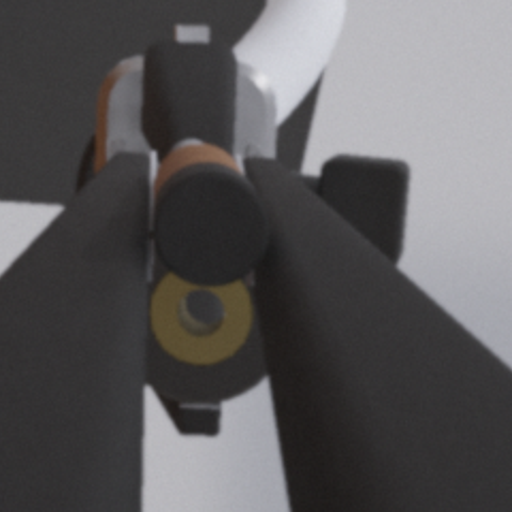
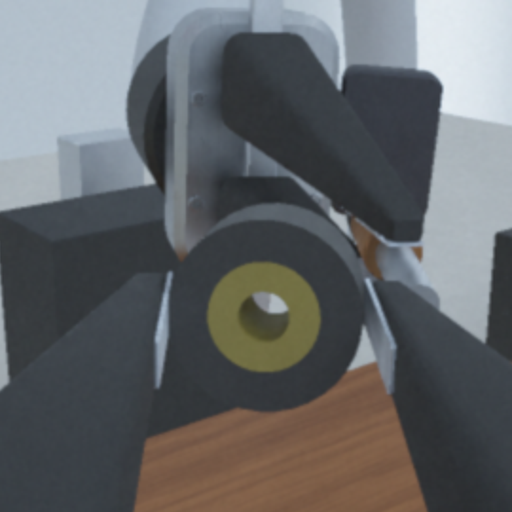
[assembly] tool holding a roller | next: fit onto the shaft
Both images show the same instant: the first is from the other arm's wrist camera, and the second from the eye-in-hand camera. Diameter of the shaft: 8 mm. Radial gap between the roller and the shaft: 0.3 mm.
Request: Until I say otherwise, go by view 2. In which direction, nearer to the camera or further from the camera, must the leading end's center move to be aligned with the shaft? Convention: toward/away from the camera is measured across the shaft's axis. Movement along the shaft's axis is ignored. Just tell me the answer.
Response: further
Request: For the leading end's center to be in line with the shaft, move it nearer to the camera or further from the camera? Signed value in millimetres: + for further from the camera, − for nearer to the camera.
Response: 12.6
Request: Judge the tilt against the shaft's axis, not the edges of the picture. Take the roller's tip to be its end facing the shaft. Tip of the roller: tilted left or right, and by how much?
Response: Right by 5°
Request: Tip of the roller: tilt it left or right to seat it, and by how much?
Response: Left by 5°
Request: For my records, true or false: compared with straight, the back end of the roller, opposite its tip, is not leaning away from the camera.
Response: True
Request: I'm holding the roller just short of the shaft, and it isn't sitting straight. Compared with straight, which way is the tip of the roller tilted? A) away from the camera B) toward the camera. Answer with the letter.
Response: A
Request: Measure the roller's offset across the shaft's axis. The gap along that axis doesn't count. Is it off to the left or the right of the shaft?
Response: left
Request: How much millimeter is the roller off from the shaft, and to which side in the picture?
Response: 24.7 mm to the left
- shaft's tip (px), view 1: [190, 162]
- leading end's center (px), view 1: [200, 313]
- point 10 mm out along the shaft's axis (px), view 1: [188, 156]
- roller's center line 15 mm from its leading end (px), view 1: [205, 304]
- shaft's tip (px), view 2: [419, 304]
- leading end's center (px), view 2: [275, 290]
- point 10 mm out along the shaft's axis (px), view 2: [428, 323]
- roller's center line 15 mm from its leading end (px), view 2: [266, 309]
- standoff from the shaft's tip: 3.6 mm
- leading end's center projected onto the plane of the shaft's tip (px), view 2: [274, 284]
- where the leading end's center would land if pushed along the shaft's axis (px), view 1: [201, 318]
